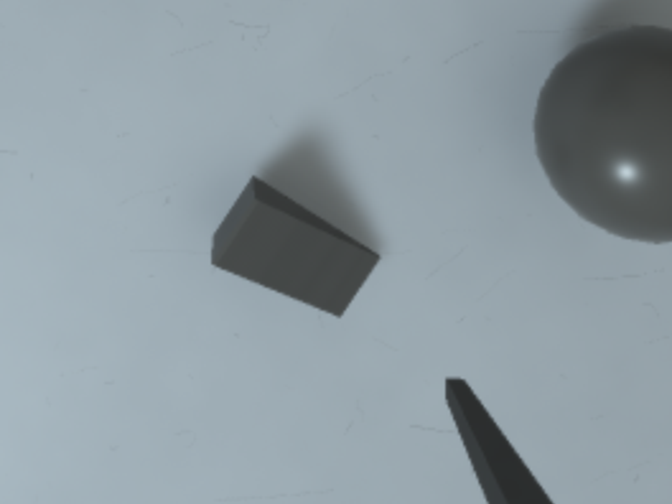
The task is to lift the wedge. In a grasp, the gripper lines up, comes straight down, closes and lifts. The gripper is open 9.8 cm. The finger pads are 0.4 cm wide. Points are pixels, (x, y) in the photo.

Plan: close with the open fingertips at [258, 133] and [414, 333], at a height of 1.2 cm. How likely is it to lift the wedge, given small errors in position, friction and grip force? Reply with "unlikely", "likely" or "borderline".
unlikely
